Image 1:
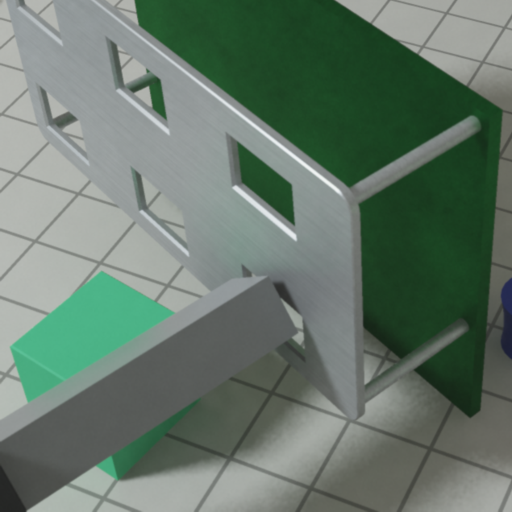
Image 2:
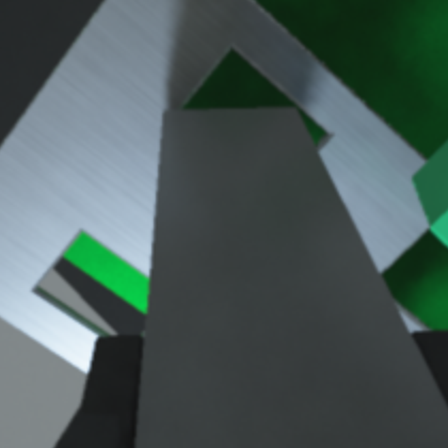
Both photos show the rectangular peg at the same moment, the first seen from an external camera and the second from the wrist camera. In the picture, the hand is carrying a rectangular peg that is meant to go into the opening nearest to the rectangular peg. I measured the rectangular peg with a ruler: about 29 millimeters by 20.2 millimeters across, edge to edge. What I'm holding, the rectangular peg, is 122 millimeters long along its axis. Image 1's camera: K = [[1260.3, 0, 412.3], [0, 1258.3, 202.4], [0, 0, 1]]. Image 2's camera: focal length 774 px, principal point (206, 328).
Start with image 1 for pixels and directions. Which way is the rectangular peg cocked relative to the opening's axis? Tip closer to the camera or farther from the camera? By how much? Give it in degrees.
Closer, 1 degree
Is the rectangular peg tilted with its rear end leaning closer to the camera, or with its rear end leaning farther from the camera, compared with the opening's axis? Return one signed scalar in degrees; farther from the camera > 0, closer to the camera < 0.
1
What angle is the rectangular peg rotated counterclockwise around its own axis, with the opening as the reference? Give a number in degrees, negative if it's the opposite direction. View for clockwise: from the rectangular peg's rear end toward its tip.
41
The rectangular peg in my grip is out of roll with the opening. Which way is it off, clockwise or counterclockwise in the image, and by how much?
Counterclockwise, by 41°.
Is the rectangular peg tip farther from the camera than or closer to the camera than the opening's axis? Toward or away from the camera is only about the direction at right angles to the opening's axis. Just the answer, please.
Closer
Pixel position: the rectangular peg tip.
(264, 305)
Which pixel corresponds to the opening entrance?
(273, 313)
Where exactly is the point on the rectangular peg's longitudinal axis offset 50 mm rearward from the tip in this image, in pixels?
(130, 389)
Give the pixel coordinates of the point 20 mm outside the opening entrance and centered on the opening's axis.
(222, 345)
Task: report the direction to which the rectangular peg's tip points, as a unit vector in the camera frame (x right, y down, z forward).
[0.74, -0.47, 0.48]
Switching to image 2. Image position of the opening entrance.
(251, 127)
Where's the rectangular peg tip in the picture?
(229, 154)
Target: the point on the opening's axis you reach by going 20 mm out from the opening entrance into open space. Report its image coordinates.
(257, 155)
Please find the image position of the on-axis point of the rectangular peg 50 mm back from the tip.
(245, 244)
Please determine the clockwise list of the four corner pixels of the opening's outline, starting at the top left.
(232, 47), (330, 134), (269, 200), (172, 121)
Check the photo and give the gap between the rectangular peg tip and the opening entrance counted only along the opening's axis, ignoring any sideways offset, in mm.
3.4 mm
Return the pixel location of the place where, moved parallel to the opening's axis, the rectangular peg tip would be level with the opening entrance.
(228, 149)
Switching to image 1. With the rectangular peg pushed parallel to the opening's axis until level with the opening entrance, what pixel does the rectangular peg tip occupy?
(273, 299)
